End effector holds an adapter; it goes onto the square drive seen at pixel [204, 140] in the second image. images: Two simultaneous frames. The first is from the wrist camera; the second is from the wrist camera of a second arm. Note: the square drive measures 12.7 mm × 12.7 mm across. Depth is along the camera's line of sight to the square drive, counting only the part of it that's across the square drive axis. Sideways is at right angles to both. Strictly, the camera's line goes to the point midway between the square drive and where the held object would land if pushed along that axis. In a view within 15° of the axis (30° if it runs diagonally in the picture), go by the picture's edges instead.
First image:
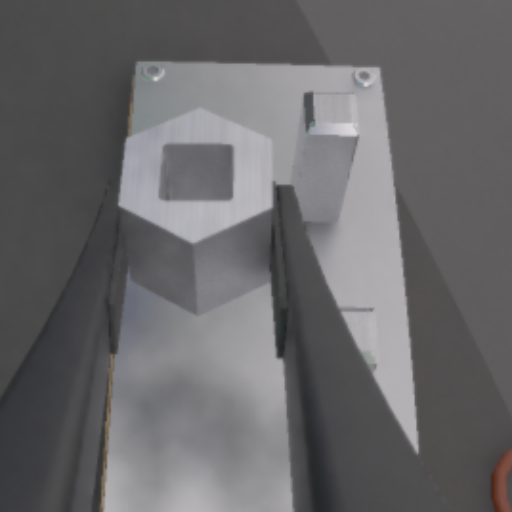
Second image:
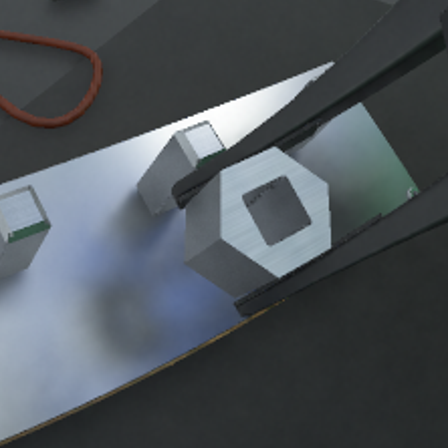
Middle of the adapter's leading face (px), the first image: [201, 249]
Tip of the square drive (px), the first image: [348, 330]
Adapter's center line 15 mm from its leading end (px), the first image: [198, 203]
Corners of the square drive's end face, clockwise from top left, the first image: [321, 307], [372, 307], [375, 354], [323, 354]
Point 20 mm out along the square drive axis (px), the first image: [364, 282]
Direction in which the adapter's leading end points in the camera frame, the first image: [0.06, 0.63, 0.78]
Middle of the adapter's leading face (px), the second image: [235, 239]
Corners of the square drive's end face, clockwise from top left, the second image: [180, 131], [209, 120], [227, 150], [198, 162]
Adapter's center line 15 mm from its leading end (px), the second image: [259, 222]
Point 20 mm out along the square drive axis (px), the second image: [232, 105]
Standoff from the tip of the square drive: 9 mm
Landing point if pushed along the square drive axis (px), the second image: [221, 249]
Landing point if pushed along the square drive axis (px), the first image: [200, 271]

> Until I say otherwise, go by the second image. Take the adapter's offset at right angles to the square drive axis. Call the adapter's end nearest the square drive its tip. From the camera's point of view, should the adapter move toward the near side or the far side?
Toward the far side.

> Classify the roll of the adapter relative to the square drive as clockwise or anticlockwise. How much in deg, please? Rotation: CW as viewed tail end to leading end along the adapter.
1° clockwise

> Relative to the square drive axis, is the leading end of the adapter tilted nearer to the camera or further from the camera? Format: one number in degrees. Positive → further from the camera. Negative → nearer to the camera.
+4

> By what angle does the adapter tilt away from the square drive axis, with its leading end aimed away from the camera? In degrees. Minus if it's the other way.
+4

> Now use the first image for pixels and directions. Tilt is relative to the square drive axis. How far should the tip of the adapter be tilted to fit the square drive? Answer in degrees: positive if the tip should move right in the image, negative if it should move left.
-3°

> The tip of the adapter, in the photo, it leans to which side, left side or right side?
right

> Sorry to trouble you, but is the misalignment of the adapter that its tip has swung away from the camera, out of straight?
No

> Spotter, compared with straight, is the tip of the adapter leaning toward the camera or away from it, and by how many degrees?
Toward the camera, 3°
